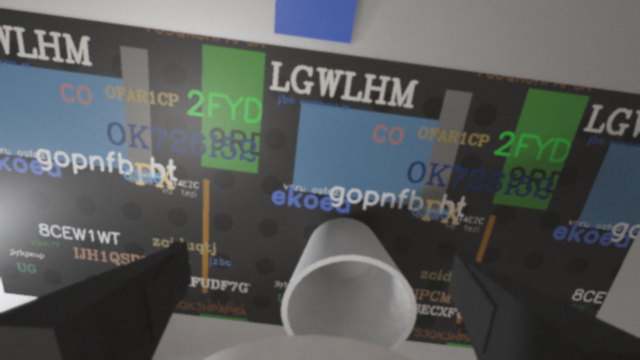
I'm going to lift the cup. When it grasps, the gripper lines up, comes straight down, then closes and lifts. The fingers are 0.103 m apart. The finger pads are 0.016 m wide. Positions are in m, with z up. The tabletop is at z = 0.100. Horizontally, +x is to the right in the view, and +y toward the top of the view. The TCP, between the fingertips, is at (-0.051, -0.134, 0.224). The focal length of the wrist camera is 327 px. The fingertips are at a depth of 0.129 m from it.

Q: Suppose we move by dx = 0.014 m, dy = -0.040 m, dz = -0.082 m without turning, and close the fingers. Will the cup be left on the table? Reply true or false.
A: false

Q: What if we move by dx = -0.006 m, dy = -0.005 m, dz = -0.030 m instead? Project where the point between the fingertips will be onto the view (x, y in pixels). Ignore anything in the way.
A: (308, 240)
